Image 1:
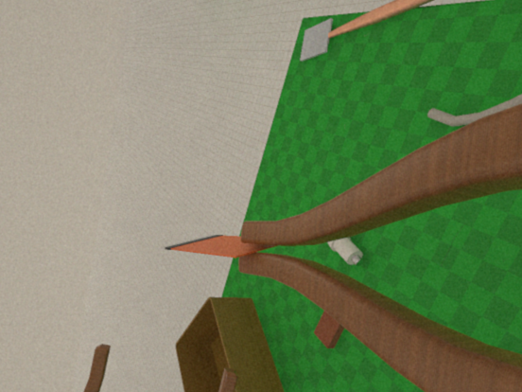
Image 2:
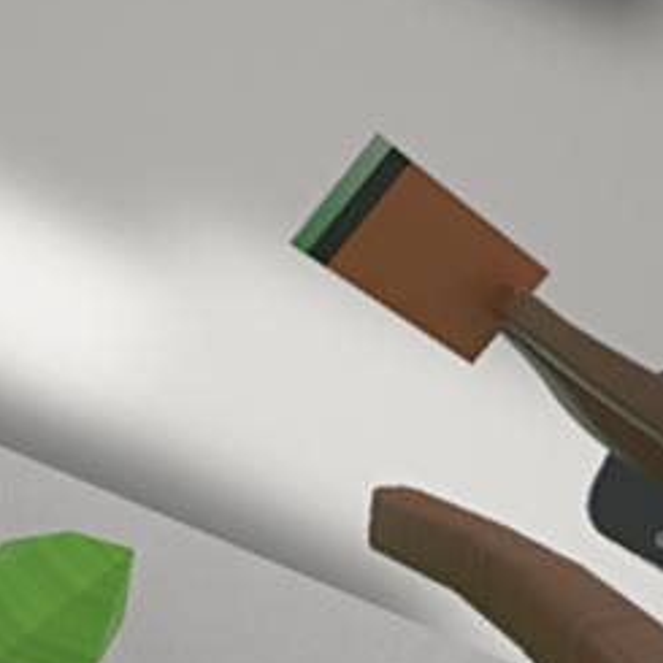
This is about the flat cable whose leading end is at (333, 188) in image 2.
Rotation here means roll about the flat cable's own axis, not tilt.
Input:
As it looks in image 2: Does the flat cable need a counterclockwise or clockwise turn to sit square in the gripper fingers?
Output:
Counterclockwise

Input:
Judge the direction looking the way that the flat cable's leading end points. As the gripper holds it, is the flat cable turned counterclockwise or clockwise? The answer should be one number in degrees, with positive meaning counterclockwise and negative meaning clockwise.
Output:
17

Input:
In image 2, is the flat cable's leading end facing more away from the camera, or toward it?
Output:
Toward

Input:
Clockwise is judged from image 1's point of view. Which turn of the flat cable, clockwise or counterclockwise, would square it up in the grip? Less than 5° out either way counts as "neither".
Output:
Clockwise
